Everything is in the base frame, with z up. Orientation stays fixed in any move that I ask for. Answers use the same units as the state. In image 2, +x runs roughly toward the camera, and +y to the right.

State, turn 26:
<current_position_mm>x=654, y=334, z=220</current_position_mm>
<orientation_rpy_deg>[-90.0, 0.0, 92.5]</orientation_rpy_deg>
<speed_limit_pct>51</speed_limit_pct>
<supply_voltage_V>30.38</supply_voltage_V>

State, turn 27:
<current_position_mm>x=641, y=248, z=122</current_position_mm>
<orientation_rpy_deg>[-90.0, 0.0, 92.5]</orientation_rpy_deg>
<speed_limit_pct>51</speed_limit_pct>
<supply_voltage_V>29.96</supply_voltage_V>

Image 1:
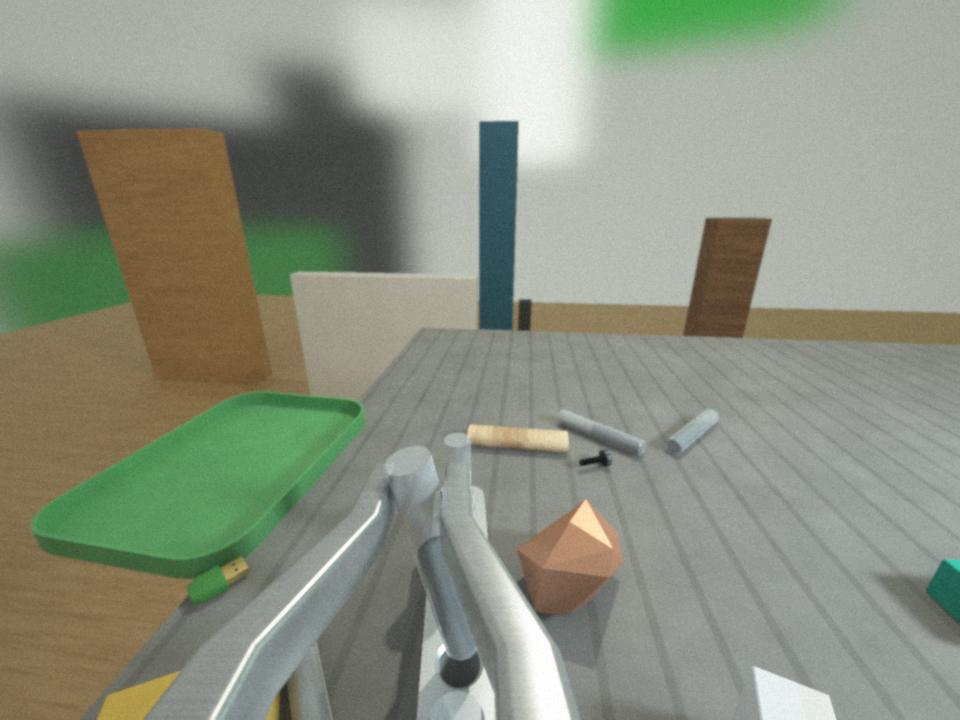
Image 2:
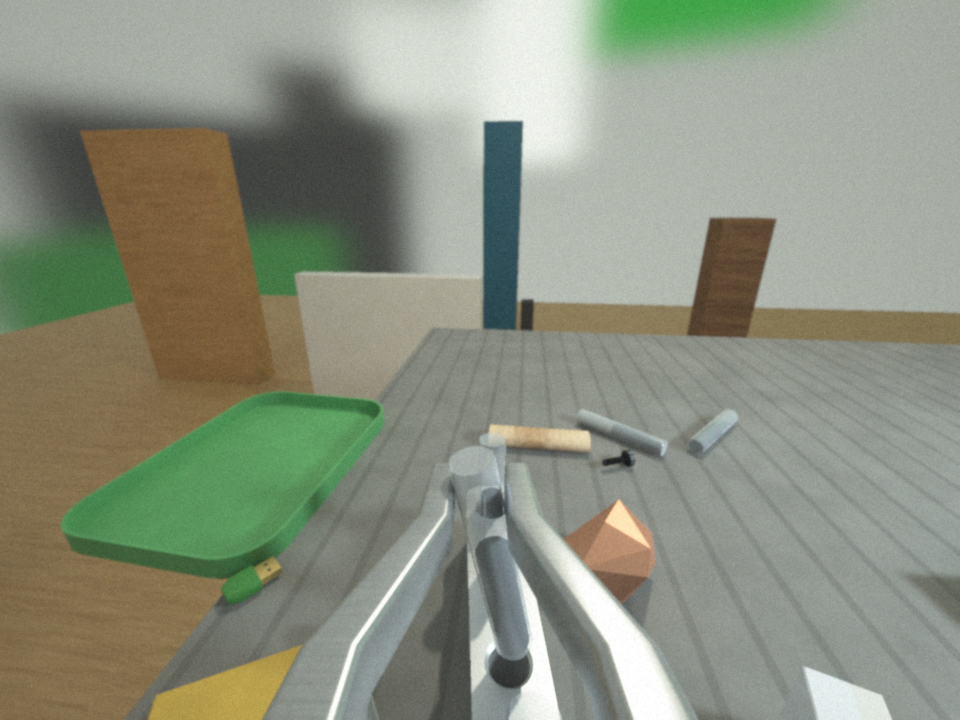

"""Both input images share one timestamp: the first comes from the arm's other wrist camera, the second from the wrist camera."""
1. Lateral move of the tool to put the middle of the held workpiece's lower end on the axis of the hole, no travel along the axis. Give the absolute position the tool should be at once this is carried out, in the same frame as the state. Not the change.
x=641, y=246, z=122

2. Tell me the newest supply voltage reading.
29.96 V

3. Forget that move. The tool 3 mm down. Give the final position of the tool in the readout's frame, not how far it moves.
x=641, y=248, z=119
